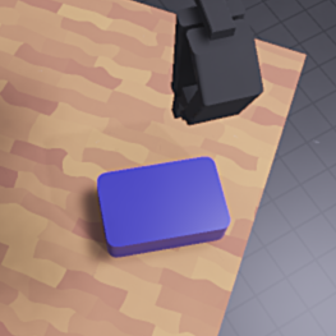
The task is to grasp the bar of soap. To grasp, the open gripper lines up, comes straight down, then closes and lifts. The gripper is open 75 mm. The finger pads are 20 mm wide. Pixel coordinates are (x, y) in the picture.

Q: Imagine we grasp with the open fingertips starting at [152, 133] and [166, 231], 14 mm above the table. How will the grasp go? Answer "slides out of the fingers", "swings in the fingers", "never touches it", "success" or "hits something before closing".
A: hits something before closing
